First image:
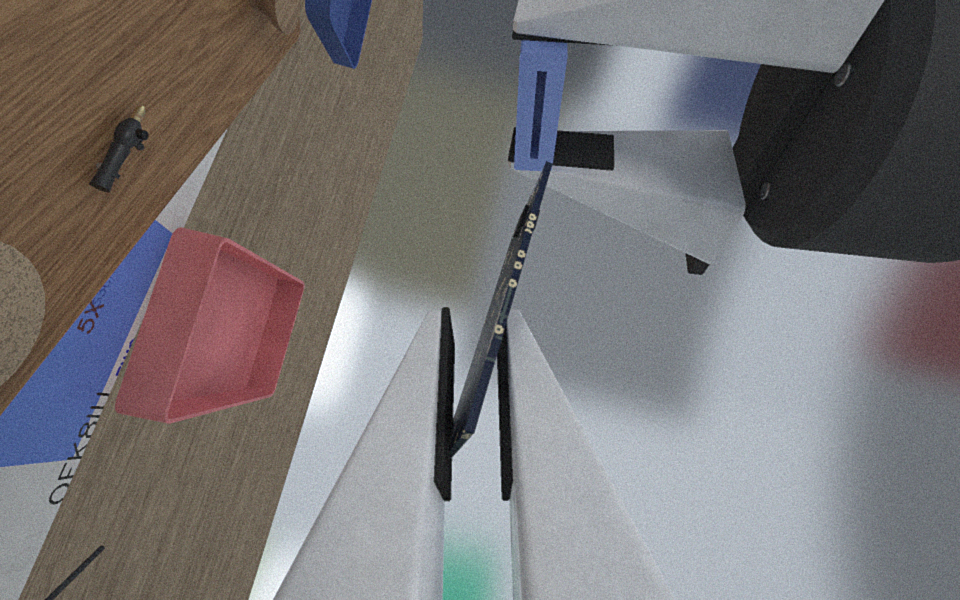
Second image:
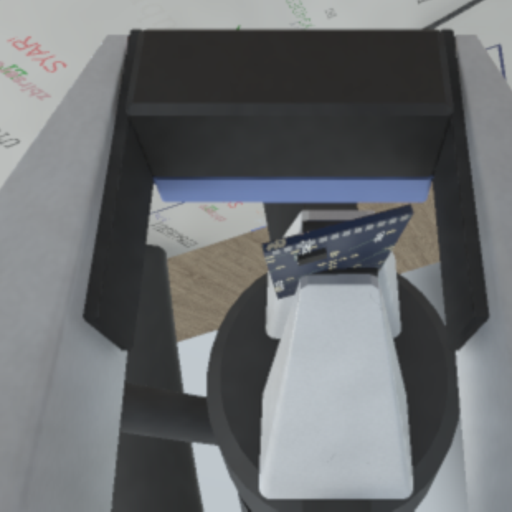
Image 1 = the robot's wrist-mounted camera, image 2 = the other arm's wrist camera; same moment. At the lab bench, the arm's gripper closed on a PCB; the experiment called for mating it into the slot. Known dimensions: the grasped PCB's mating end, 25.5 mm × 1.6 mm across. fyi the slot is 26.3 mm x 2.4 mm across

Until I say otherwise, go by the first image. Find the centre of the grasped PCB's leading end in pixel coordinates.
(531, 199)
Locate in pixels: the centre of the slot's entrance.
(537, 118)
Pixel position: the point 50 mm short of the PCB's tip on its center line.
(477, 374)
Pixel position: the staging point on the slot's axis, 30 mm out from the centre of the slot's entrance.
(533, 195)
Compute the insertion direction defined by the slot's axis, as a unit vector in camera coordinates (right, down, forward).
[0.10, -0.83, 0.55]
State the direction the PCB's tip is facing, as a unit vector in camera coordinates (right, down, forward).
[0.27, -0.80, 0.54]
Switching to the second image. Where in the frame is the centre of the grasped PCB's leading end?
(338, 227)
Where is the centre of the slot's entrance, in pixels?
(294, 162)
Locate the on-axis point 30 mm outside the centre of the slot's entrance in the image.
(298, 241)
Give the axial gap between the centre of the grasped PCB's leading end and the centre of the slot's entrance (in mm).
24 mm
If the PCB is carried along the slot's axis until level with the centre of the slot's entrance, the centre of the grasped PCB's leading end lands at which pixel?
(343, 161)
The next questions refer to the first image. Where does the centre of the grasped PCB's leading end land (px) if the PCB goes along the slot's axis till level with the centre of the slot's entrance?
(534, 139)
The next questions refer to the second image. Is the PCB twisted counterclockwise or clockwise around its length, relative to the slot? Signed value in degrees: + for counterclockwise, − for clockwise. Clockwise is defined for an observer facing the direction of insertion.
-15
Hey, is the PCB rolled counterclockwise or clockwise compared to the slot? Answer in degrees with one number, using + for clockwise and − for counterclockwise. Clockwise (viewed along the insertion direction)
15
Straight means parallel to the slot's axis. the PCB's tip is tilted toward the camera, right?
yes
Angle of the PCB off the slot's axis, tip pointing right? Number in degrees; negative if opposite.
1
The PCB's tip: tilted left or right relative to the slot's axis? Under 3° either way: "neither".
neither
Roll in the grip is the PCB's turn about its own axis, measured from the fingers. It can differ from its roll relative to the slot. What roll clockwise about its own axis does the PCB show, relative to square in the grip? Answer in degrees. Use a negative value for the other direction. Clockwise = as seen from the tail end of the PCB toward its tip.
15
